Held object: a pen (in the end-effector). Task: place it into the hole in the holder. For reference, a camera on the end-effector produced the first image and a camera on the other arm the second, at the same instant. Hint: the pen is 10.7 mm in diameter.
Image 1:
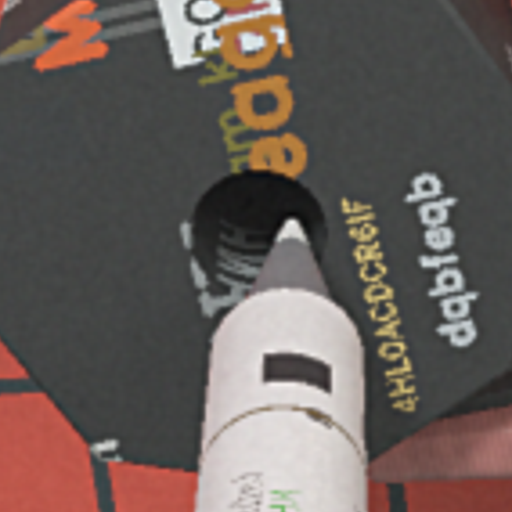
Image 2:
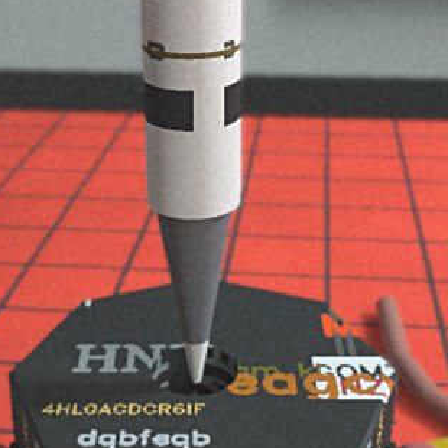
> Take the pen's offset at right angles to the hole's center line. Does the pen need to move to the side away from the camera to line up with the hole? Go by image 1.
Yes

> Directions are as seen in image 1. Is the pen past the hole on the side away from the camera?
No

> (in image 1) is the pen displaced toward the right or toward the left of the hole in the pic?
toward the right

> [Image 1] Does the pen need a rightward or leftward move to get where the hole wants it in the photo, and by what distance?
Leftward, 2.7 mm

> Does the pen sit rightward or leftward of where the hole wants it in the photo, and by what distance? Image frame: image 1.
Rightward, 2.7 mm
